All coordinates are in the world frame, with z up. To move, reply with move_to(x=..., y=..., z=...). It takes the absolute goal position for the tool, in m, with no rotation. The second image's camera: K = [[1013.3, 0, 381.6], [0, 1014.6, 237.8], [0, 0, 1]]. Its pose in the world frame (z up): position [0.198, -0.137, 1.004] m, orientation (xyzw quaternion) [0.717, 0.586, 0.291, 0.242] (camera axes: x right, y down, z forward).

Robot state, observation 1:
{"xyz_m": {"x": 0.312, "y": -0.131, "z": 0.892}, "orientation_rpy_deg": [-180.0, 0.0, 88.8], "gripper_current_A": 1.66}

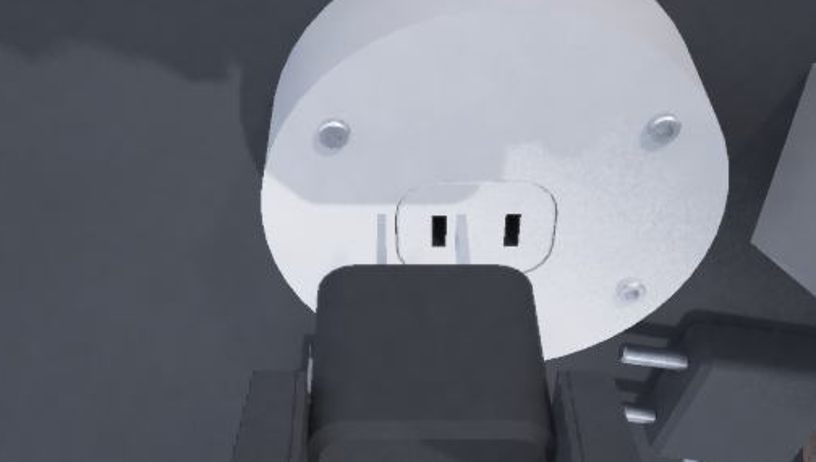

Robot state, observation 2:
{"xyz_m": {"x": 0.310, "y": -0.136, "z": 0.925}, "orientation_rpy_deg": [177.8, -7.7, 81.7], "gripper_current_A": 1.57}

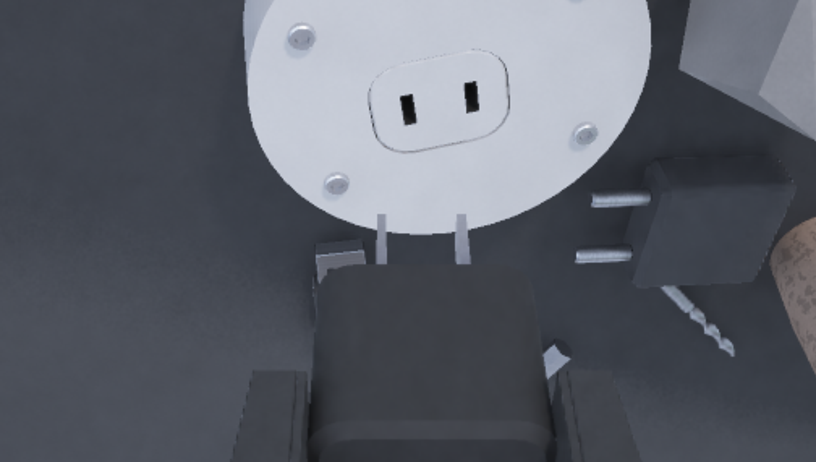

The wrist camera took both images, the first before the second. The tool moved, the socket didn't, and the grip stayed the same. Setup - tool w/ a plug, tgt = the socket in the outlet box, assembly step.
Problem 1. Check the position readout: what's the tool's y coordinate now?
-0.136 m
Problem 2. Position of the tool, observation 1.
{"x": 0.312, "y": -0.131, "z": 0.892}
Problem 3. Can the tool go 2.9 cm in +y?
move_to(x=0.310, y=-0.107, z=0.925)
